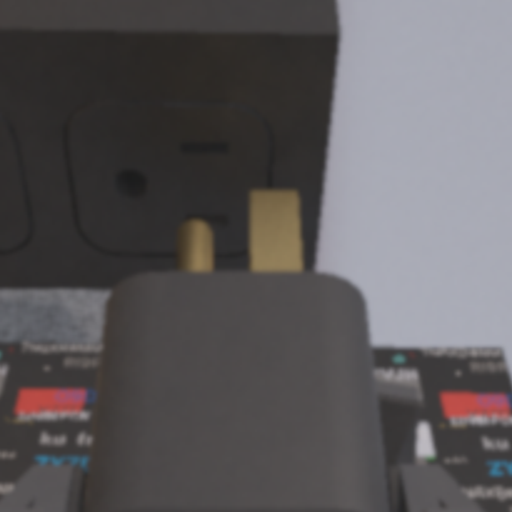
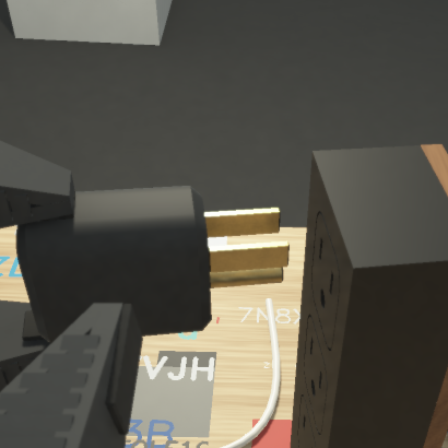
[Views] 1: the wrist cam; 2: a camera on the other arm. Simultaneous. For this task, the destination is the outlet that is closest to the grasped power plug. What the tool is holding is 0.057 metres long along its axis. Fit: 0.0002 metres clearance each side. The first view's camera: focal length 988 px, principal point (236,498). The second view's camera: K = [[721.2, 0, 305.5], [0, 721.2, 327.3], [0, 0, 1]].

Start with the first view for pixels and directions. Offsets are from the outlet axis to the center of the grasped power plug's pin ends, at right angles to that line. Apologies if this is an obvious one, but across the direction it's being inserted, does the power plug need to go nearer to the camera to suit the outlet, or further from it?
further
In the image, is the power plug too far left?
No
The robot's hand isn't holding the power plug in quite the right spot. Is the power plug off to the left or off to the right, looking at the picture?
It's off to the right.
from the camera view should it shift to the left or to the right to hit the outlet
to the left
